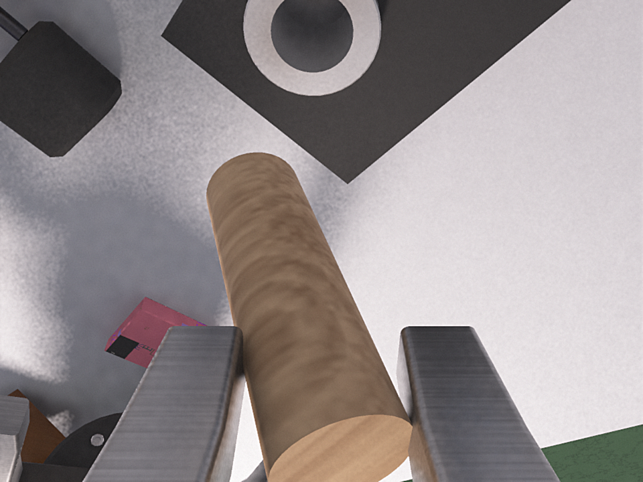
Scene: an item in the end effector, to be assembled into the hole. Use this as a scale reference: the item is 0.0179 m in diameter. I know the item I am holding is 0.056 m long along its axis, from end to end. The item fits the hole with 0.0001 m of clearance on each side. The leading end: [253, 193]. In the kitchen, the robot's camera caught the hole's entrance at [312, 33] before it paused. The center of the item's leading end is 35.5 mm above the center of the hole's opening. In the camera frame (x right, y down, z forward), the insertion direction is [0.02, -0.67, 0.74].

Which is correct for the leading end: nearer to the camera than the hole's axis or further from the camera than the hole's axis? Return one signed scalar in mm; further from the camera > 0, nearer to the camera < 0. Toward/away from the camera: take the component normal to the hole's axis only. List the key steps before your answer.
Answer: Leading end at [253, 193], hole at [312, 33]
Gap along the axis ≈ 35.5 mm
Pushed straight in, it lands at [270, 103]
Its miss has a component of 76.2 px further from the camera
Scale that way ≈ 4.12 px/mm
Offset = 76.2 / 4.12 = 18.5 mm
=> 18.5
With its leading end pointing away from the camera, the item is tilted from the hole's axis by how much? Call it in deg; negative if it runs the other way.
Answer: 5
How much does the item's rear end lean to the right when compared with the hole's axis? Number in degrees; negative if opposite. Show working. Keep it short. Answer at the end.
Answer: Leading end at [253, 193]
50 mm back along its center line: [328, 416]
If it were straight, that would be at [207, 439]
The difference has a component of 116.3 px to the right
At about 8.1 px/mm, that's 116.3 / 8.1 = 14.4 mm
Its rear end leans asin(14.4 / 50) = 17° that way, so its leading end points to the left
=> 17
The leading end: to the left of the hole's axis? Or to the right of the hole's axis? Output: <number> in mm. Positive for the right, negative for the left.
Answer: -7.2
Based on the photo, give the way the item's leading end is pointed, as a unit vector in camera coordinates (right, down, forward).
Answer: [-0.28, -0.62, 0.73]
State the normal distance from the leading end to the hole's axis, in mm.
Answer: 19.9
